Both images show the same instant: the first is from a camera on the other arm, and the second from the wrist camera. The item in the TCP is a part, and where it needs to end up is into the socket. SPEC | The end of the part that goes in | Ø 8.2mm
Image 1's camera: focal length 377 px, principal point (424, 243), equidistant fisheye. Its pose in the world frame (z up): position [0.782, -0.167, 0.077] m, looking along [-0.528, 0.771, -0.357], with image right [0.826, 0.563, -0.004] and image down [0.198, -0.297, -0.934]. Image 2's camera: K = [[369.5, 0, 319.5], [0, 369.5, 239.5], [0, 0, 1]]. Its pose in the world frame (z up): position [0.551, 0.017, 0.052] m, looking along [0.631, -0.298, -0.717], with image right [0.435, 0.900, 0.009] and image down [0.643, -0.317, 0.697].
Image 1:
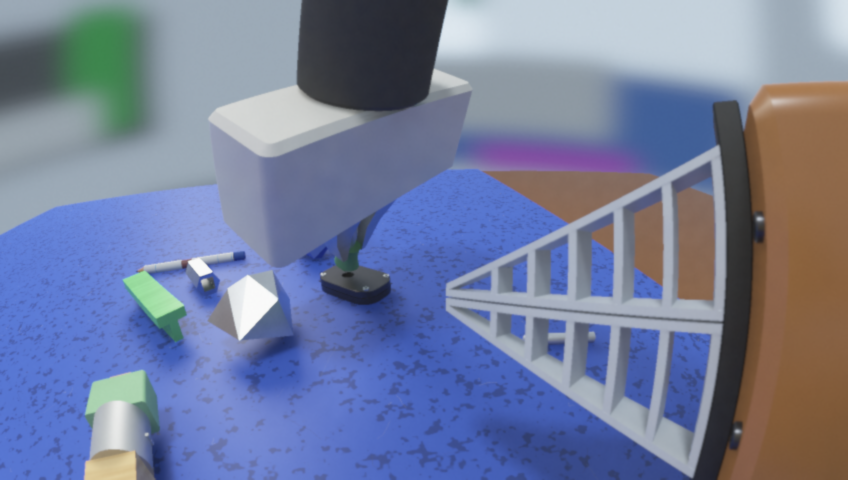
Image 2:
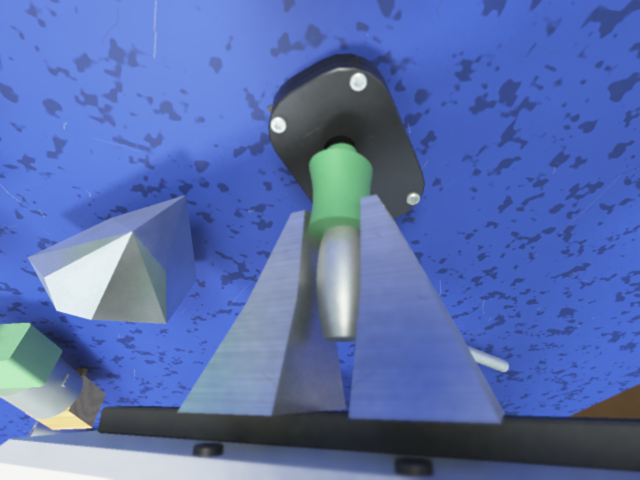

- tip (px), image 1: (346, 267)
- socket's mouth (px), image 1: (347, 274)
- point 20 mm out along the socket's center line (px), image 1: (345, 248)
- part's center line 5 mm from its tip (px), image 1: (346, 262)
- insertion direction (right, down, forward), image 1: [0.00, 0.93, 0.36]
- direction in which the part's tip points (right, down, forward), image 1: [-0.18, 0.73, 0.65]
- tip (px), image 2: (340, 152)
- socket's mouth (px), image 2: (339, 150)
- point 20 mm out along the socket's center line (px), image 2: (344, 195)
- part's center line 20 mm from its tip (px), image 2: (342, 222)
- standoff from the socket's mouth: 0.47 cm
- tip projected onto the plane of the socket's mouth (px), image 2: (340, 143)
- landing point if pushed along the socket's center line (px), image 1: (346, 273)
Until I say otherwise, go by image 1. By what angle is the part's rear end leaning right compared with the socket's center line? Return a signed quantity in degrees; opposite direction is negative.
5.9
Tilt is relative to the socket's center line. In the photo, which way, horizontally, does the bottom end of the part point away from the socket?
Left
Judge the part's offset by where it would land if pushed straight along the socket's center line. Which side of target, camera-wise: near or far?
Far.
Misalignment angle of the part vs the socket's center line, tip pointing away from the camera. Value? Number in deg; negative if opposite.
22.6
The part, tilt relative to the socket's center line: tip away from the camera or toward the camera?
away
